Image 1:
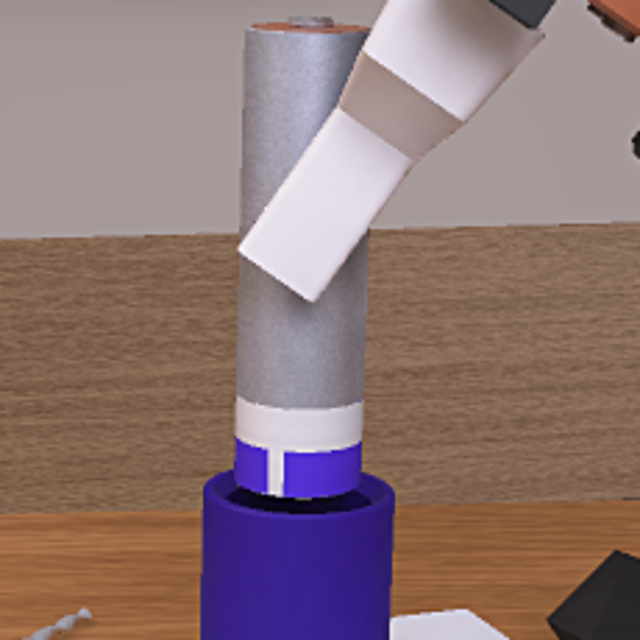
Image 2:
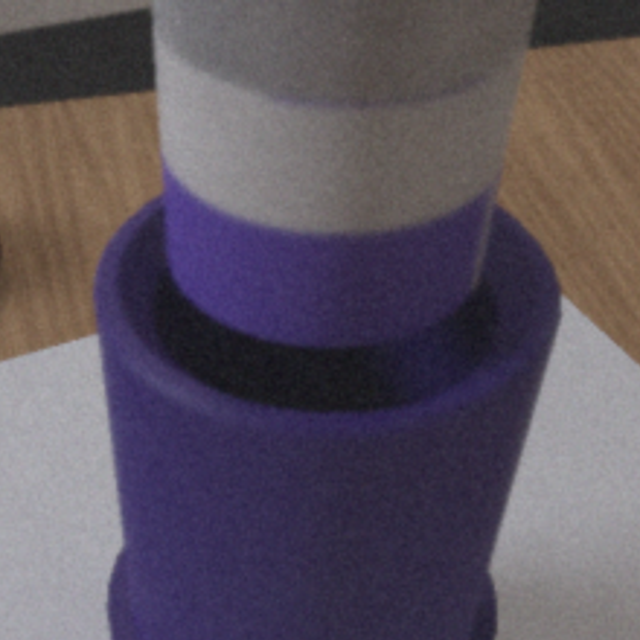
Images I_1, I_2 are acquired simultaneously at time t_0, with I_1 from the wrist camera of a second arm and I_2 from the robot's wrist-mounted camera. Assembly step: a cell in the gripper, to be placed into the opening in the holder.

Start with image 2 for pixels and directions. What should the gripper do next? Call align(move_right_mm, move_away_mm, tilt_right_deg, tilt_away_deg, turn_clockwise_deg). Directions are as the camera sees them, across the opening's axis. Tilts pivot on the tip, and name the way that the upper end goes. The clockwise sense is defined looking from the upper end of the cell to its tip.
align(0.2, -0.3, 0, 0, 0)
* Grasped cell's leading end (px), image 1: [297, 481]
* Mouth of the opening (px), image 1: [299, 488]
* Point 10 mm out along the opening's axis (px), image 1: [301, 421]
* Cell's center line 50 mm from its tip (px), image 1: [307, 135]
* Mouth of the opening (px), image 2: [326, 274]
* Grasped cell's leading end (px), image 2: [324, 254]
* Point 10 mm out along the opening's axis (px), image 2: [340, 100]
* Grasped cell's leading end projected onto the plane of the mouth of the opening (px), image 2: [322, 271]
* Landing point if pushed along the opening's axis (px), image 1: [297, 488]
